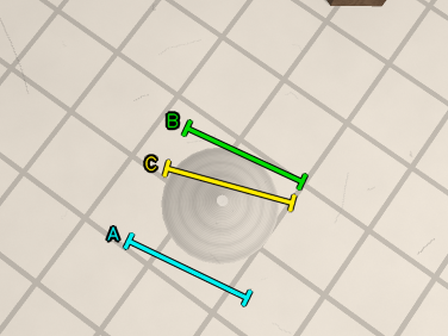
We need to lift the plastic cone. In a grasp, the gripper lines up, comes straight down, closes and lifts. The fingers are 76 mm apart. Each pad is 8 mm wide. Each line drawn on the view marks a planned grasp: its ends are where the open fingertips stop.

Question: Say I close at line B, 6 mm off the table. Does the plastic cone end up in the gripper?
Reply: No.
